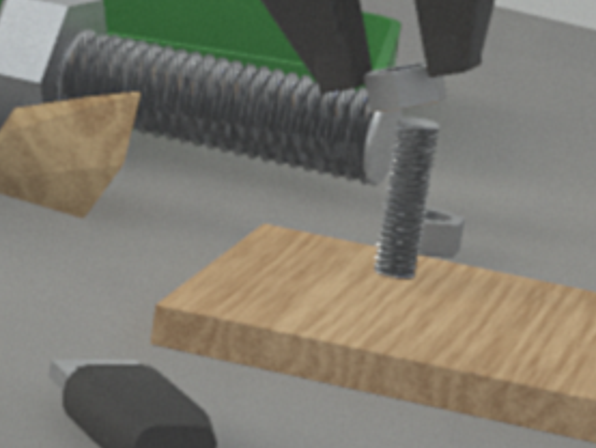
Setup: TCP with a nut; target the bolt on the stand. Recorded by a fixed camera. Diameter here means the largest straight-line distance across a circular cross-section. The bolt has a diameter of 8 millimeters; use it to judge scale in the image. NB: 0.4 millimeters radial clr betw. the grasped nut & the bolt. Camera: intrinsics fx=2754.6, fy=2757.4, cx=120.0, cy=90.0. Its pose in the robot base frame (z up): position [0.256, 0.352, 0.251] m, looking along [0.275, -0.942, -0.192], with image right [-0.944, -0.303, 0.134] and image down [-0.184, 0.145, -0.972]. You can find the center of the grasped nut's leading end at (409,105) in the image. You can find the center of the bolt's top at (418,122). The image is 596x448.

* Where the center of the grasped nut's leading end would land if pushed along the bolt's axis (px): (407,117)
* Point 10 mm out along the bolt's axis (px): (427,67)
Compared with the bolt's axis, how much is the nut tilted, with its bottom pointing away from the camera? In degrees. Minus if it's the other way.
-4.8
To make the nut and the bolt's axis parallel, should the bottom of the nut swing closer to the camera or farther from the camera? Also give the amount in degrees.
4.8° farther
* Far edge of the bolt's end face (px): (419,118)
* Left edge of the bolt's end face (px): (397,118)
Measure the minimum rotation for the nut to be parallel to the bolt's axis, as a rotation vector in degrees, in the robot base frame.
[-1, -20, 0]
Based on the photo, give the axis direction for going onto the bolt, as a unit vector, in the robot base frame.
[0.00, 0.00, -1.00]
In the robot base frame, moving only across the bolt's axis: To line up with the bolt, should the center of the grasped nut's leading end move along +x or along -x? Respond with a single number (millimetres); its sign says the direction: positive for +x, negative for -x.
-3
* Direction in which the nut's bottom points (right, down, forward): [0.18, 0.98, 0.07]
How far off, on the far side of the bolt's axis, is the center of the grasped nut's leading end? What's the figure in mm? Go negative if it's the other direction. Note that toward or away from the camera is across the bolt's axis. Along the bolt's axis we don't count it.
3
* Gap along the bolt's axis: 2 mm
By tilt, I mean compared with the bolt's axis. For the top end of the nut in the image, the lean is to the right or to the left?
left
